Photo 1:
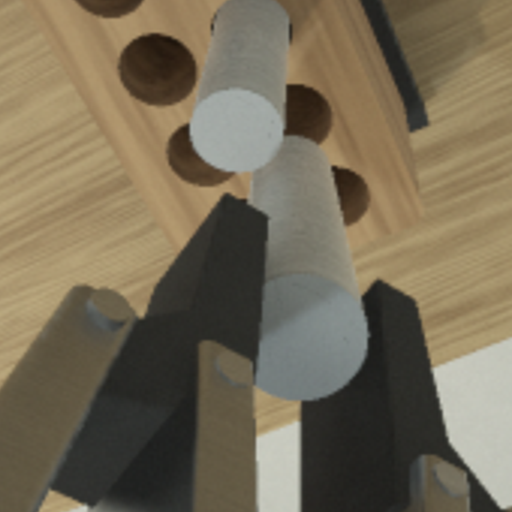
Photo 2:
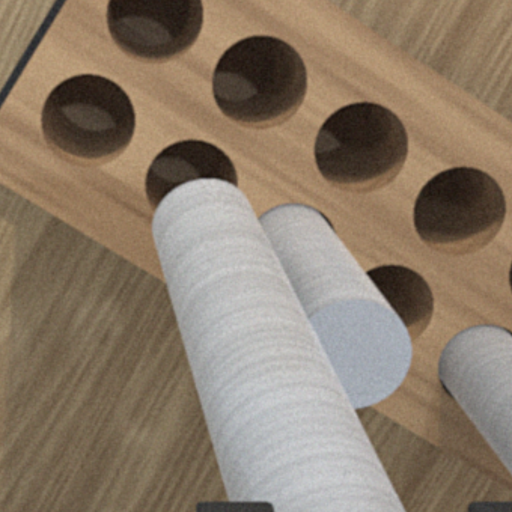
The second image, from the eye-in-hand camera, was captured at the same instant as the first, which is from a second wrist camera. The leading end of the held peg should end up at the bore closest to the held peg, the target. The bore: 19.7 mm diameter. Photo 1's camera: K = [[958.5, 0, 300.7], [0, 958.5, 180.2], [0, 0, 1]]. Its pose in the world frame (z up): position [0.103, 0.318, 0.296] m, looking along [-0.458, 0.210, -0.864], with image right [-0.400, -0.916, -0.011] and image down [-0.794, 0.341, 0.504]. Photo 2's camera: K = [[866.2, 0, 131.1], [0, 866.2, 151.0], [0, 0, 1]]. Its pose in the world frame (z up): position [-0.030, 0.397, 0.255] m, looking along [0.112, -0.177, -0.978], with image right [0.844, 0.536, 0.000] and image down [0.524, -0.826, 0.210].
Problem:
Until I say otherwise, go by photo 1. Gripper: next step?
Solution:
Tilt the held peg's rear end 16° away from the camera, pivoting on its leading end. Then guide it straight in.
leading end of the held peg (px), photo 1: (291, 174)
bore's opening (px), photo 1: (294, 119)
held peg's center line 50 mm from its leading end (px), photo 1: (295, 240)
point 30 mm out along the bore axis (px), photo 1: (292, 178)
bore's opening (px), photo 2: (191, 185)
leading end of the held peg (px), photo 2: (202, 223)
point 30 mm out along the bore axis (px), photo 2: (203, 227)
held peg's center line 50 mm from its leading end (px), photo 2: (282, 427)
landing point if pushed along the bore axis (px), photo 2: (191, 184)
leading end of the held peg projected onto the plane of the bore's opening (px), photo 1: (293, 119)

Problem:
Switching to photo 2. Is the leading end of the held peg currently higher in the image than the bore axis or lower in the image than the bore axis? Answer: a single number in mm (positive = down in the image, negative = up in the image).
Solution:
-0.1

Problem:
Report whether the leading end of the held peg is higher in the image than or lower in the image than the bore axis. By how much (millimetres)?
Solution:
higher, 0.1 mm

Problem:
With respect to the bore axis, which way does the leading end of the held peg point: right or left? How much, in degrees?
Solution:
left, 8°

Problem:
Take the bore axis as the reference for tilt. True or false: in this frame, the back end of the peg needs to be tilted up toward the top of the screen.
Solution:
True

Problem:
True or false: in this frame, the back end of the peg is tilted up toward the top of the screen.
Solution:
False
